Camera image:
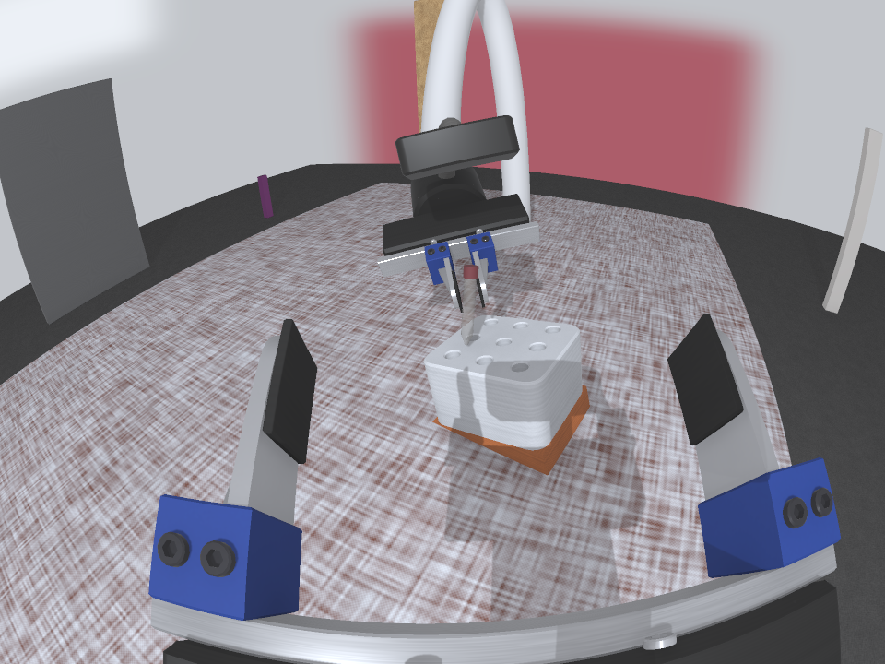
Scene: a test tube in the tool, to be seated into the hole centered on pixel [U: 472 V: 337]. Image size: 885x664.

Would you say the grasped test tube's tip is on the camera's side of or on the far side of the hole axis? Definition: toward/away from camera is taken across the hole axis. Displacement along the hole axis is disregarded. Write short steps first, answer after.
Tip at (466, 344), hole at (472, 337)
Gap along the axis ≈ 5.1 mm
Pushed straight in, it lands at (467, 351)
Its miss has a component of 12.7 px towards the camera
Scale that way ≈ 0.65 px/mm
Offset = 12.7 / 0.65 = 19.5 mm
Final answer: Camera's side

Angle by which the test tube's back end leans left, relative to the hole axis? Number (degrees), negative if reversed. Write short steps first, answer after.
Tip at (466, 344)
50 mm back along its center line: (470, 271)
If it were straight, that would be at (452, 274)
The difference has a component of 18.5 px right
At about 1.59 px/mm, that's 18.5 / 1.59 = 11.6 mm
Its back end leans asin(11.6 / 50) = 13° that way, so its tip points left
Final answer: -13

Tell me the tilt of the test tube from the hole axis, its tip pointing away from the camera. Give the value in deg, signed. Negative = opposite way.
-5

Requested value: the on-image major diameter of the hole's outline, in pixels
15 px

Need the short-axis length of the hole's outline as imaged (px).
6 px

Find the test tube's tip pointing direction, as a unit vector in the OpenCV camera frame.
[-0.04, 0.94, 0.34]
